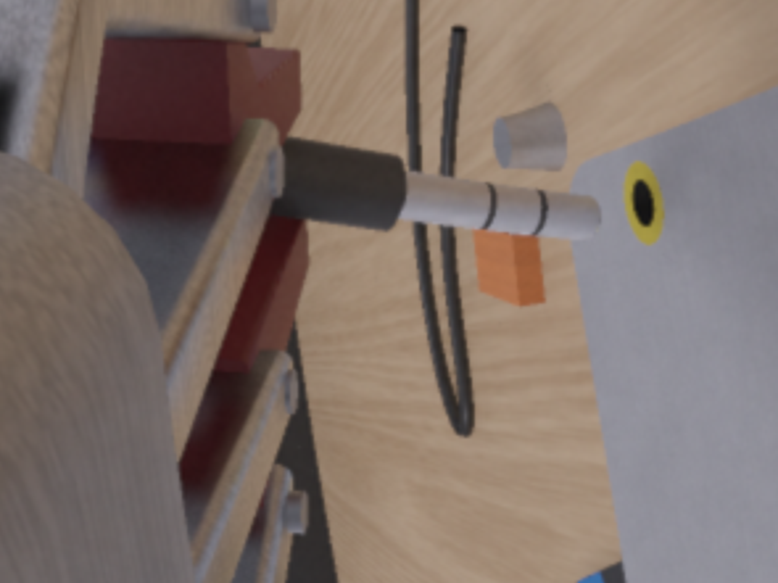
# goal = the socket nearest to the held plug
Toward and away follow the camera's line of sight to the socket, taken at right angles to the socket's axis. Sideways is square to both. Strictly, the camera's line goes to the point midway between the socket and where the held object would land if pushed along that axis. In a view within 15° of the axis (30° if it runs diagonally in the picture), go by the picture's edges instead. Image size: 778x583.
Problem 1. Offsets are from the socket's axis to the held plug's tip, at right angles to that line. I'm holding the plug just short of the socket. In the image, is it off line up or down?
down

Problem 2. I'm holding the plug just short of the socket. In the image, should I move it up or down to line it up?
up

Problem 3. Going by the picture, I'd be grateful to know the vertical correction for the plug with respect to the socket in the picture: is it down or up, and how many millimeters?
Up, 1.0 mm

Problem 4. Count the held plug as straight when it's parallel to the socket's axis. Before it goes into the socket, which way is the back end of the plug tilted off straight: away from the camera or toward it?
The back end is tilted 9° toward the camera.

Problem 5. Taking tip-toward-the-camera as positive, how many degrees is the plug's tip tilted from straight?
-9 degrees

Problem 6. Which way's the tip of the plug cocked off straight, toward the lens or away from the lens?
Away

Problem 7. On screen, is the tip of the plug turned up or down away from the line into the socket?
down

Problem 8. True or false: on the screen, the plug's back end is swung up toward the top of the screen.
True

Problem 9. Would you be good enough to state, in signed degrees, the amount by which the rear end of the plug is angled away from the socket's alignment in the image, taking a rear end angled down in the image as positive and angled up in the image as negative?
-14°
